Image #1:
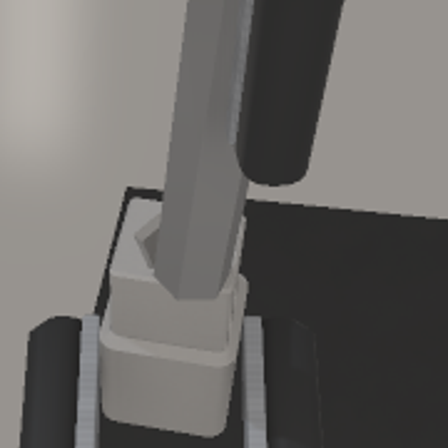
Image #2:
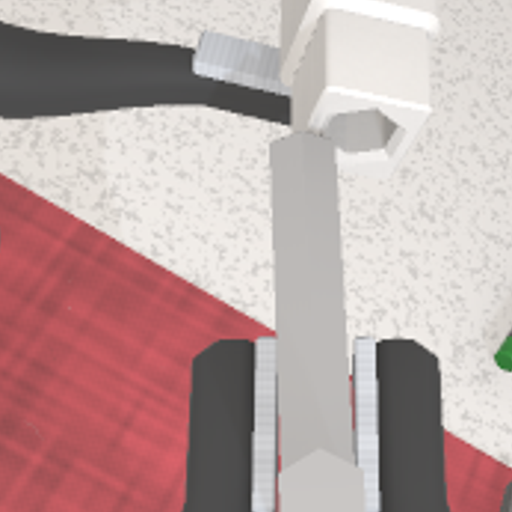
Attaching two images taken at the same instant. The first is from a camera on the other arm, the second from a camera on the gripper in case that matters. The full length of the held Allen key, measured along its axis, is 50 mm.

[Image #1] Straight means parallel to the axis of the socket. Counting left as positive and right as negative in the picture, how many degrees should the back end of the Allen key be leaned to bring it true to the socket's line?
3.5°
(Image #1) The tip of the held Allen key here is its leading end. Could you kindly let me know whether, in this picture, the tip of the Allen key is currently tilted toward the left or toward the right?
The tip is tilted toward the left.
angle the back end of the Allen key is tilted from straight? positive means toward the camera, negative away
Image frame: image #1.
-3.2°
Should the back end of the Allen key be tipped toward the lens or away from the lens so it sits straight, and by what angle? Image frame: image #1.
Toward the lens, 3.2°
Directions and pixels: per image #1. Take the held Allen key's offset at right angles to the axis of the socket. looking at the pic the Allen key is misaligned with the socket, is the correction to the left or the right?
to the left
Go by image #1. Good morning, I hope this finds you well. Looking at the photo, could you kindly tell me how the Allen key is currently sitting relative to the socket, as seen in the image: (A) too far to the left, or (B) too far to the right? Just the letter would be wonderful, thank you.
B
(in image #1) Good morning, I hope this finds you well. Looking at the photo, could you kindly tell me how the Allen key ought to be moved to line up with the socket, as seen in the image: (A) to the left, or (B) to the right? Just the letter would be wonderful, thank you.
A
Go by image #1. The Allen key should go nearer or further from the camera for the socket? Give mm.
Further, 6.5 mm.
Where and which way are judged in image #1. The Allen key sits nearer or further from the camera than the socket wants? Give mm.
Nearer, 6.5 mm.
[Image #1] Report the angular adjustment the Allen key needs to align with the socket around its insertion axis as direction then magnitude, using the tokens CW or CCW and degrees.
CW 17.6
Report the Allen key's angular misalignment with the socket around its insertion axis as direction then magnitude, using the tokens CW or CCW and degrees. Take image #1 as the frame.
CCW 17.6
